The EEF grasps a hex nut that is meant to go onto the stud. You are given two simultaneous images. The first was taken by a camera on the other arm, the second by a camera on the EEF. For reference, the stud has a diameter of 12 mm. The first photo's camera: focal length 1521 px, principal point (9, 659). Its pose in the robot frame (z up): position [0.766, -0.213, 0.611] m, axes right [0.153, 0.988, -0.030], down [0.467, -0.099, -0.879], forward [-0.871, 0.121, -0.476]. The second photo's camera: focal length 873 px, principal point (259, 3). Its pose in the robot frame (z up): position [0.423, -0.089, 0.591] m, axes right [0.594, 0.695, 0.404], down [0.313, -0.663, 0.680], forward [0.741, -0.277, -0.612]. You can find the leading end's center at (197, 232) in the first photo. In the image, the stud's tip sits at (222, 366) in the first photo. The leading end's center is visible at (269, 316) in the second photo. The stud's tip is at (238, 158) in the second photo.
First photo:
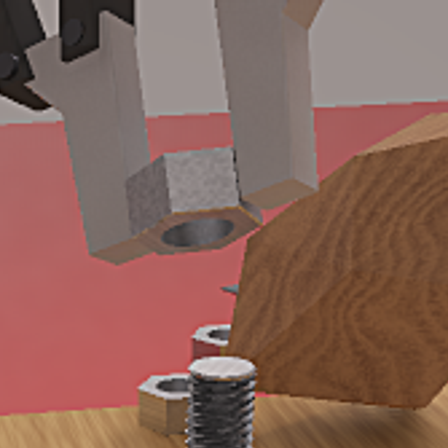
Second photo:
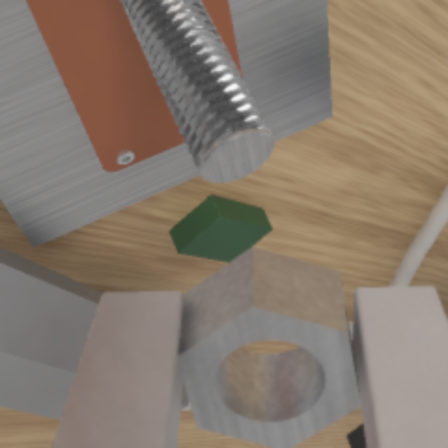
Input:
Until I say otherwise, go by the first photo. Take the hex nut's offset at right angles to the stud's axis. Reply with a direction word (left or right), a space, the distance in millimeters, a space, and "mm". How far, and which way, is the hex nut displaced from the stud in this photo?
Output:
left 5 mm

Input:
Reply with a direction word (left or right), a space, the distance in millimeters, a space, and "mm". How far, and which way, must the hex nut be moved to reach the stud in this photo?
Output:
right 5 mm

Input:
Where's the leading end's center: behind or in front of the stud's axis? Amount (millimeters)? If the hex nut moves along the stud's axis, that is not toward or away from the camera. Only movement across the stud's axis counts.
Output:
behind, 2 mm

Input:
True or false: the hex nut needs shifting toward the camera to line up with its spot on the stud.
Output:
True

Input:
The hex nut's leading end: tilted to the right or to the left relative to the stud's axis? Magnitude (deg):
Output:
right, 9°

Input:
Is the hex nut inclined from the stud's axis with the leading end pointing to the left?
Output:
no

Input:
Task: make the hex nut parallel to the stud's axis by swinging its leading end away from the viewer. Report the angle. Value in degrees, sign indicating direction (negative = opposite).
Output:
32

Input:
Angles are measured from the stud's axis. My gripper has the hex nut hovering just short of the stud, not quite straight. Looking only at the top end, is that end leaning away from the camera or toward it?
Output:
Away from the camera.

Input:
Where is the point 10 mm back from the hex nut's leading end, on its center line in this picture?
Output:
(190, 175)

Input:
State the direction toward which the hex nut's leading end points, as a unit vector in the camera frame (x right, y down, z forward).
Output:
[0.12, 0.99, -0.08]

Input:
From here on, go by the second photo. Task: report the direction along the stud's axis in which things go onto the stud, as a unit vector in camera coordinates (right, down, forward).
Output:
[-0.40, -0.68, 0.61]

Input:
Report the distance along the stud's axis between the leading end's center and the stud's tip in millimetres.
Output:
22 mm

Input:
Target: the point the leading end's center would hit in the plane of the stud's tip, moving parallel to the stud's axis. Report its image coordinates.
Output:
(203, 172)

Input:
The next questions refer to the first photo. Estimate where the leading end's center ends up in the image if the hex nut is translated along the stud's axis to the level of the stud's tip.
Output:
(194, 362)
